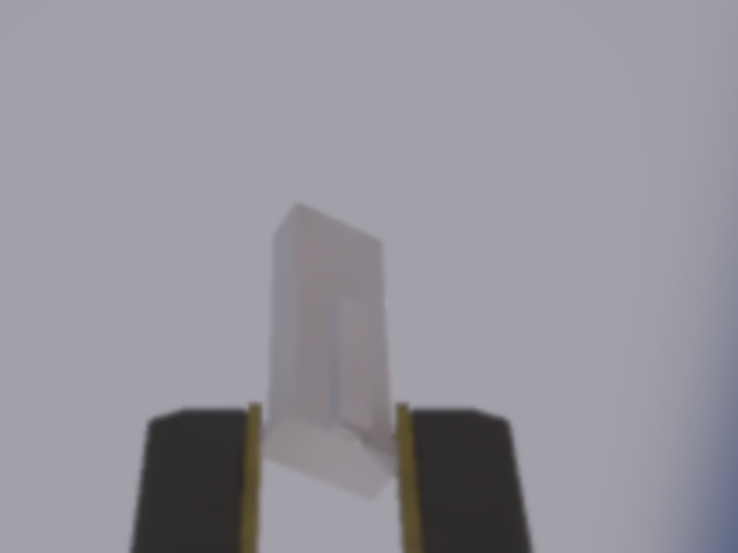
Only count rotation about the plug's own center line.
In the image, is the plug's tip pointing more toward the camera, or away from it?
Away
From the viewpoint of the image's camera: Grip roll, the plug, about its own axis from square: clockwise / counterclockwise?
Clockwise
